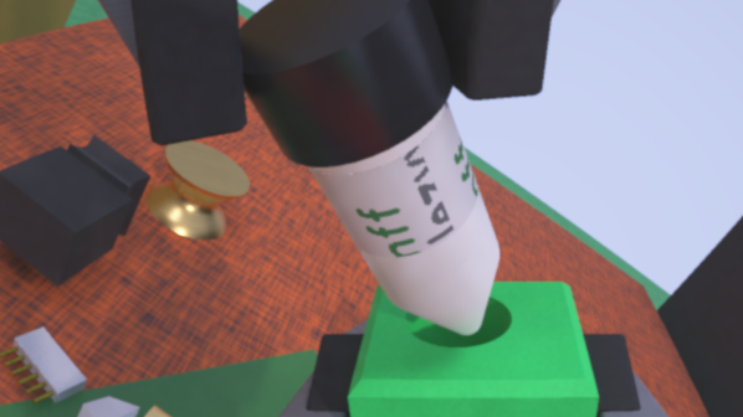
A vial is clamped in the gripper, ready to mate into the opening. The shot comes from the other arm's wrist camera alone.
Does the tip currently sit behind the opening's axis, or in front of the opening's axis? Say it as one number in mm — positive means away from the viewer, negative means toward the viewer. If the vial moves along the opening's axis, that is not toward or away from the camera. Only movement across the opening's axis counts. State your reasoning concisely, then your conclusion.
Tip at (468, 323), opening at (458, 317)
Gap along the axis ≈ 2.6 mm
Pushed straight in, it lands at (468, 337)
Its miss has a component of 19.3 px toward the viewer
Scale that way ≈ 3.16 px/mm
Offset = 19.3 / 3.16 = 6.1 mm
=> -6.1
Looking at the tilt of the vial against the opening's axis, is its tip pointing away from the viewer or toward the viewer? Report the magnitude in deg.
Away, 24°
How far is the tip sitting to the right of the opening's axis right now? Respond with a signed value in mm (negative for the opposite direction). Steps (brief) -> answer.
Tip at (468, 323), opening at (458, 317)
Gap along the axis ≈ 2.6 mm
Pushed straight in, it lands at (468, 337)
Its miss has a component of 9.6 px to the right
Scale that way ≈ 5.94 px/mm
Offset = 9.6 / 5.94 = 1.6 mm
=> 1.6
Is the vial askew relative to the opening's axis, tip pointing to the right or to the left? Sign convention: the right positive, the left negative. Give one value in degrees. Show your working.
Tip at (468, 323)
50 mm back along its center line: (347, 69)
If it were straight, that would be at (467, 3)
The difference has a component of 108.7 px to the left
At about 8.3 px/mm, that's 108.7 / 8.3 = 13.1 mm
Its rear end leans asin(13.1 / 50) = 15° that way, so its tip points to the right
=> 15
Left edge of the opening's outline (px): (405, 318)
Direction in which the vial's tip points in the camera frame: [0.25, 0.57, 0.78]
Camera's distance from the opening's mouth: 11.1 cm
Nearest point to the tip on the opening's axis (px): (458, 304)
